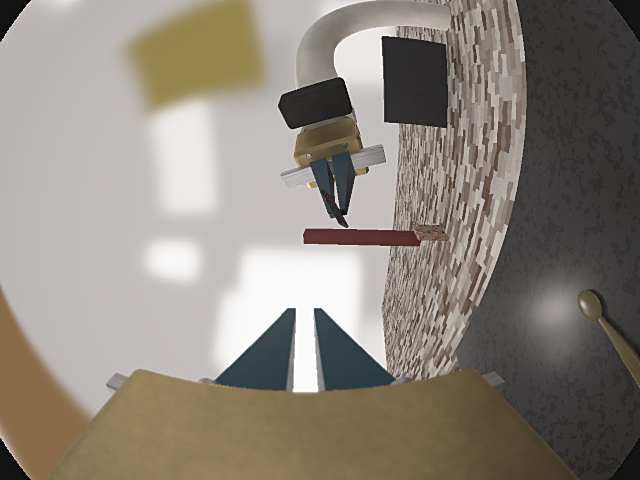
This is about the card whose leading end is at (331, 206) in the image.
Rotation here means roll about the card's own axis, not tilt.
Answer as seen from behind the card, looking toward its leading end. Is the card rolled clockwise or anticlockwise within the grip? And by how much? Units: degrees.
16° clockwise
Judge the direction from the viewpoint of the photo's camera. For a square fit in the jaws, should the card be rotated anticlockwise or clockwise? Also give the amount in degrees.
16° clockwise
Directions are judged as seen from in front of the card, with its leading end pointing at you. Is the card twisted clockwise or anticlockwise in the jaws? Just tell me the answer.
Anticlockwise
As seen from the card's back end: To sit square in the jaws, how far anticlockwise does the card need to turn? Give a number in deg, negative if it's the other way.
16
